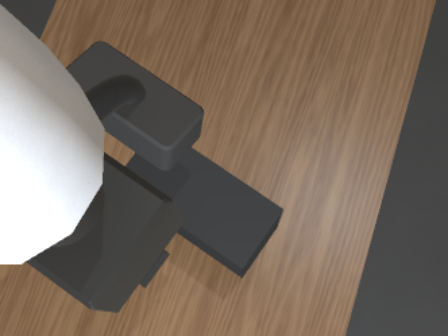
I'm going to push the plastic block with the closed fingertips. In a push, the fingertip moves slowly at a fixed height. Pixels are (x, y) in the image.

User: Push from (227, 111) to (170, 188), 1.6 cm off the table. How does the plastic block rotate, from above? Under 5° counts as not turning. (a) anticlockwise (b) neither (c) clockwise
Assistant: a
